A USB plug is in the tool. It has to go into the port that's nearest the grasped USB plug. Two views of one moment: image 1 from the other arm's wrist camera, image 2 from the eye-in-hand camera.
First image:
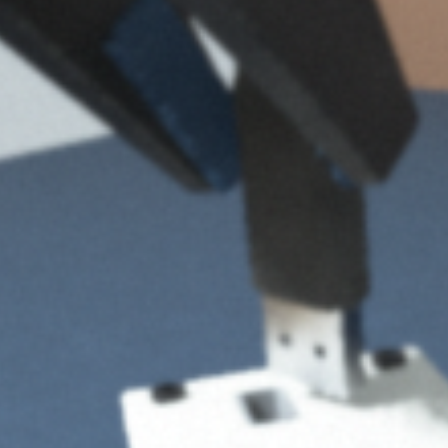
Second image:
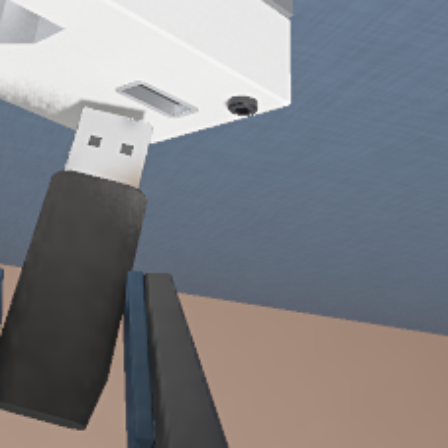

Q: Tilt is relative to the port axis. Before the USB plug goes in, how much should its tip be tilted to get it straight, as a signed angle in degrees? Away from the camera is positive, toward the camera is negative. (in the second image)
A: -7.2°

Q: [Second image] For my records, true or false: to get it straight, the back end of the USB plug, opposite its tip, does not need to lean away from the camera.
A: False

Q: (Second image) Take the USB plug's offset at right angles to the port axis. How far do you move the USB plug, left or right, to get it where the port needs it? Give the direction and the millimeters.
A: 6.2 mm right

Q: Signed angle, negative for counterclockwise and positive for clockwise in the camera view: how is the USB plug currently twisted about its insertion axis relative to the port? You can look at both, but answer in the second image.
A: -38.0°

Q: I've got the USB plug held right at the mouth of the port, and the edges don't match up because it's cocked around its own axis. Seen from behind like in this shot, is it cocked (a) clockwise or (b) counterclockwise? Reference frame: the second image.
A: b

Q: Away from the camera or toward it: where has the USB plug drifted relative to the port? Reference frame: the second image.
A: Away from it

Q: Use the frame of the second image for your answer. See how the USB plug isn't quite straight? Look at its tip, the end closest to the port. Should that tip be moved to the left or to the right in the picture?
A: Left

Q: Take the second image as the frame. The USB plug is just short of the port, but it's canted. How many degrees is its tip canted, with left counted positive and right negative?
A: -7.0°

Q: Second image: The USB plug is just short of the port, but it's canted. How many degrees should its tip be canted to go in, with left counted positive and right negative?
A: +7.0°
